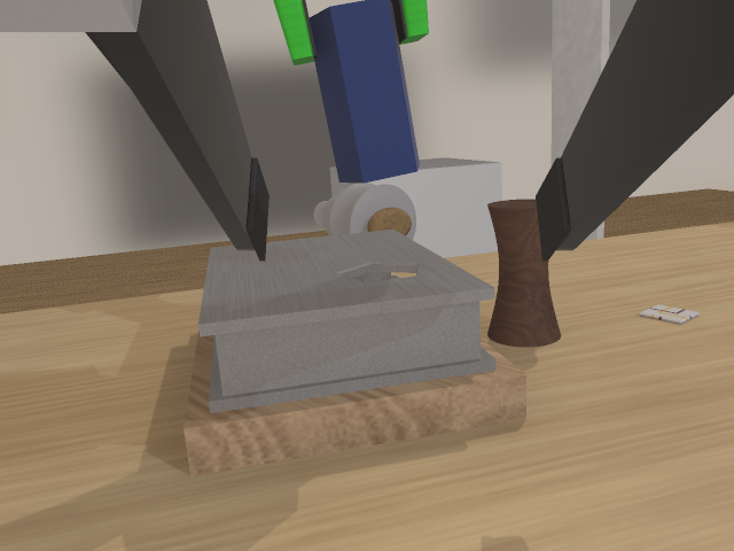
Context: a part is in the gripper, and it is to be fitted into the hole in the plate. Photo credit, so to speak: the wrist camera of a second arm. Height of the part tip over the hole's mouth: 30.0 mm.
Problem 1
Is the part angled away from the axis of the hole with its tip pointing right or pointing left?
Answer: Right
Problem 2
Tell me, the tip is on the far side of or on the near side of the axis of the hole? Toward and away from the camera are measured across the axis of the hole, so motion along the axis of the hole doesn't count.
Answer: Near side
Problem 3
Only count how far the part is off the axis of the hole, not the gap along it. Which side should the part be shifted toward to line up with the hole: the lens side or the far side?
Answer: the far side
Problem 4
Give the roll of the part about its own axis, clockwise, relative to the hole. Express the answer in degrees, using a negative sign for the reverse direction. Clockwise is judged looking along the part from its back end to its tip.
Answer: 2
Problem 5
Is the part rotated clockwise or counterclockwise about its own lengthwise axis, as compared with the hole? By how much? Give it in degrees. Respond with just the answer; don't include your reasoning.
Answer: Clockwise, 2°
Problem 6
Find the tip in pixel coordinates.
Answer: (382,174)
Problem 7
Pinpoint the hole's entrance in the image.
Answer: (381,270)
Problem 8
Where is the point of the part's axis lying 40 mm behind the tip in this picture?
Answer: (356,33)
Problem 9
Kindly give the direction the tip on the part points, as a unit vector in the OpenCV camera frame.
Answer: [0.19, 0.95, 0.26]
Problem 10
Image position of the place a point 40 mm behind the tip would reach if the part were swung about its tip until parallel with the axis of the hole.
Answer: (374,32)
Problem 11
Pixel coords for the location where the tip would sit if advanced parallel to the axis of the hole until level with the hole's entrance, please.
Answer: (388,272)
